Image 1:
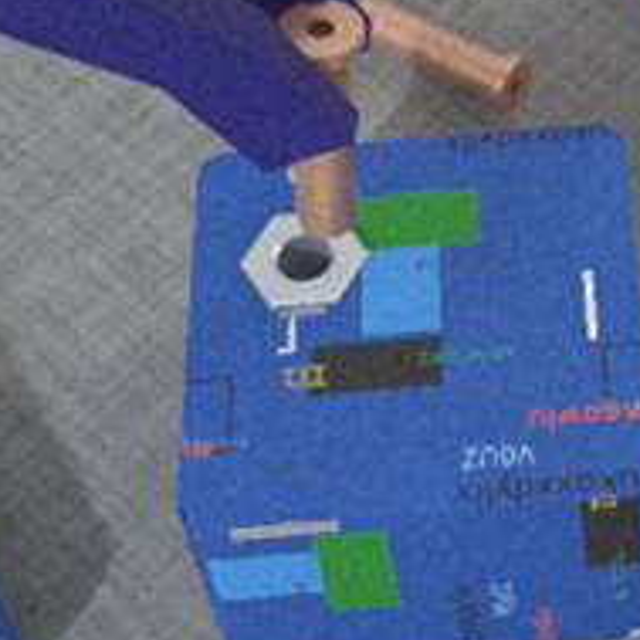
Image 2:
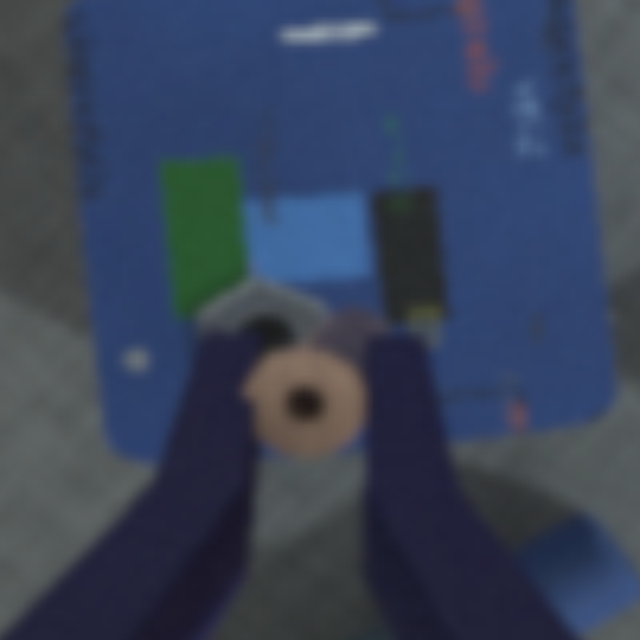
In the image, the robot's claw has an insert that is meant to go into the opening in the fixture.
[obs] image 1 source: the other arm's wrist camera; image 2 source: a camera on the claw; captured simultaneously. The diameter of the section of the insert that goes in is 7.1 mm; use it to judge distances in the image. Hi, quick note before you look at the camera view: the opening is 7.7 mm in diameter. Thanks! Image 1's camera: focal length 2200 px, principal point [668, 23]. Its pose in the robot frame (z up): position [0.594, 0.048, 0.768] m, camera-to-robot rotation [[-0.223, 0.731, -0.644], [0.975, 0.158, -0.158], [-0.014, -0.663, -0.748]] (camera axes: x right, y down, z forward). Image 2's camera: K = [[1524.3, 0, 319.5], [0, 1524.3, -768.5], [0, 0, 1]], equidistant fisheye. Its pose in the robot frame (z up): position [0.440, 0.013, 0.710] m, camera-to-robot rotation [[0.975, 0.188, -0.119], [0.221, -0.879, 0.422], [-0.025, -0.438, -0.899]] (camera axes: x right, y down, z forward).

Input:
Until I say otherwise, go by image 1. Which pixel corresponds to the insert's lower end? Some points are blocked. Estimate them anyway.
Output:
[327, 217]
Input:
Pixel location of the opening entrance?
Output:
[304, 255]
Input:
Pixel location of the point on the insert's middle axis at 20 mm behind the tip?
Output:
[322, 96]
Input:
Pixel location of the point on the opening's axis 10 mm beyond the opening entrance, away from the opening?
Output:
[293, 209]
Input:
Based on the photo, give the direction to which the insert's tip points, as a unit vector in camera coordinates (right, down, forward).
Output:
[-0.08, 0.75, 0.66]
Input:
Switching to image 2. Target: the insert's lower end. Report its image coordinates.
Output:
[354, 340]
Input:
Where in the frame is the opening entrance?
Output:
[264, 345]
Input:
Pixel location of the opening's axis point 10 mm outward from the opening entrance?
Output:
[258, 369]
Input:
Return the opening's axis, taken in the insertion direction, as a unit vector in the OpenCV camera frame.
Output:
[0.03, 0.44, 0.90]
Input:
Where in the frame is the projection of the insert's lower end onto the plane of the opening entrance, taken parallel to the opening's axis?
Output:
[355, 290]
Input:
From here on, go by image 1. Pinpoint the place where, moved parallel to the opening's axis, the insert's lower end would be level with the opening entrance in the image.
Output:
[349, 319]
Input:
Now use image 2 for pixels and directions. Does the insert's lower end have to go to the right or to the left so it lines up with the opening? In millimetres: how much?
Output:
10 mm left
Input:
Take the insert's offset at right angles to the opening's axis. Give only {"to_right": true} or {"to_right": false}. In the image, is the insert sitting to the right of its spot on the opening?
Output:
{"to_right": true}
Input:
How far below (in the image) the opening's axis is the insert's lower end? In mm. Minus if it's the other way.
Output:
-7
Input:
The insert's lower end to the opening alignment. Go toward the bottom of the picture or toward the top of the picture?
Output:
down
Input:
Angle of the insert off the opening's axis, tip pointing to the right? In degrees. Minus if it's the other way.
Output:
7
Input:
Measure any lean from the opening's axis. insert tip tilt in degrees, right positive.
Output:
7
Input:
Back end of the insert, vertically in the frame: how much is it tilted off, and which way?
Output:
5°, up
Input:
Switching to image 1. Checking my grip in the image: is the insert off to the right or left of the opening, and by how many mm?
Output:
Right, 4 mm
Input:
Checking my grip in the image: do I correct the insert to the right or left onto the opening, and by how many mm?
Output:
Left, 4 mm
